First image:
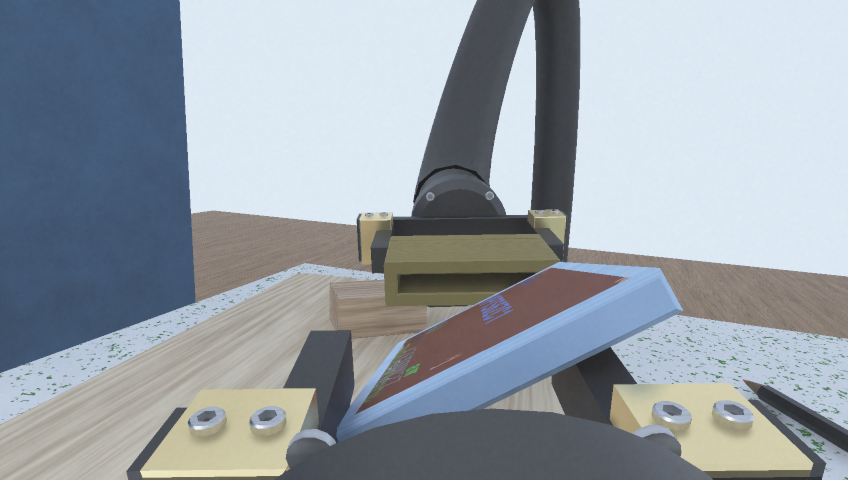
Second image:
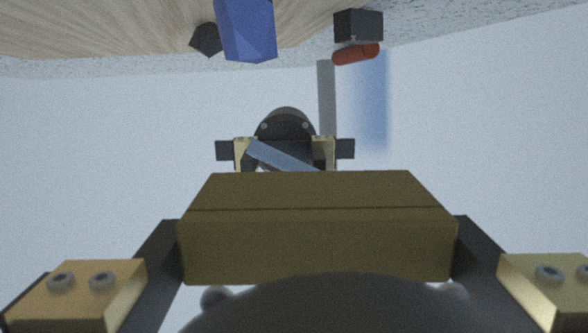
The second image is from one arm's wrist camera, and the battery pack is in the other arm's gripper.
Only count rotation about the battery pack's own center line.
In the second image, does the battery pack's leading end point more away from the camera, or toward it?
toward

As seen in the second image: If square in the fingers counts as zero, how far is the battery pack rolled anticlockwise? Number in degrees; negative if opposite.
-26.3

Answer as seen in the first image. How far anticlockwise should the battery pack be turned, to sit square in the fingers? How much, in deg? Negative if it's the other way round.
-26.3
